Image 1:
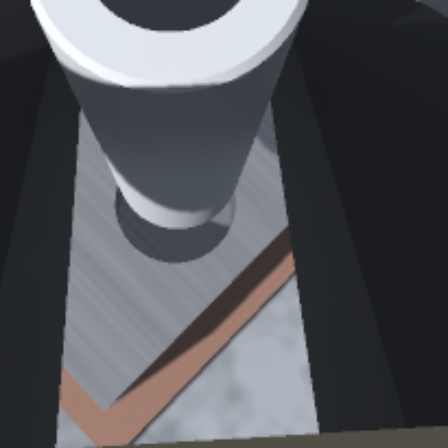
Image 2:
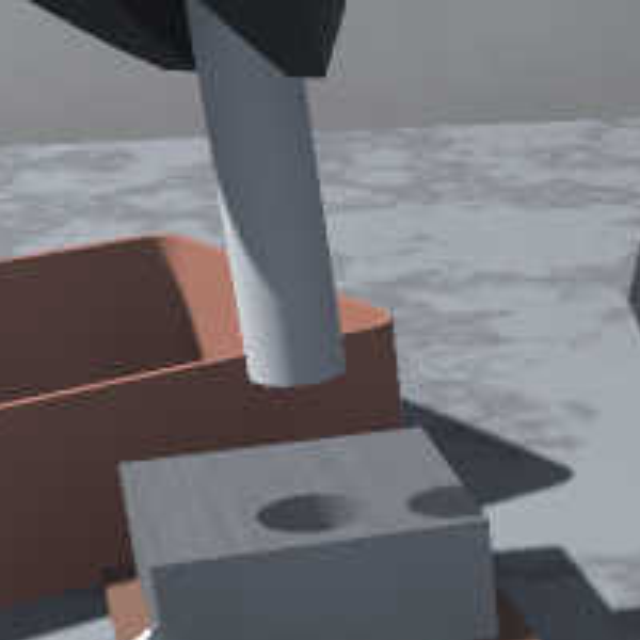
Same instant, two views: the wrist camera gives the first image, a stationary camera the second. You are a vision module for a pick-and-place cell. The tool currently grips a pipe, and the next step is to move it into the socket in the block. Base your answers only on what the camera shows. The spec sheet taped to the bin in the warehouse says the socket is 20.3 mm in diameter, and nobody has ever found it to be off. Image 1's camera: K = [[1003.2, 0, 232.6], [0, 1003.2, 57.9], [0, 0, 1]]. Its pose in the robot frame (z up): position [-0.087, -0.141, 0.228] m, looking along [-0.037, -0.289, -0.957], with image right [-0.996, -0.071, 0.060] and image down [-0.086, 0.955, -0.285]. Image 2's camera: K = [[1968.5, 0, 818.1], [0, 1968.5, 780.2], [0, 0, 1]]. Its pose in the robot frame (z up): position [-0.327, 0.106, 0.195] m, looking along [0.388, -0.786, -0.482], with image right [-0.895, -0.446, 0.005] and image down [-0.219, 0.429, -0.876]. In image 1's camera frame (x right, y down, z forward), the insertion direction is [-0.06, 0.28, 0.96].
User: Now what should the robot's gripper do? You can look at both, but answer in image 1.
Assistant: It's lined up and straight, so push it straight in.
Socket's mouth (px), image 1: (175, 201)
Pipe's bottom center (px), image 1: (178, 167)
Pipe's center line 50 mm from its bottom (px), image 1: (175, 87)
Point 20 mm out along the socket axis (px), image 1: (176, 181)
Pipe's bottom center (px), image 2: (297, 370)
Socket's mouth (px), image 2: (311, 512)
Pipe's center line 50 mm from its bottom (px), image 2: (252, 86)
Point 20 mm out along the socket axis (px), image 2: (298, 410)
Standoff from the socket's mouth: 27.4 mm
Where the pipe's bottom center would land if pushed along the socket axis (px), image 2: (315, 511)
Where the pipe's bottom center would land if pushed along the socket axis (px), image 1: (177, 196)
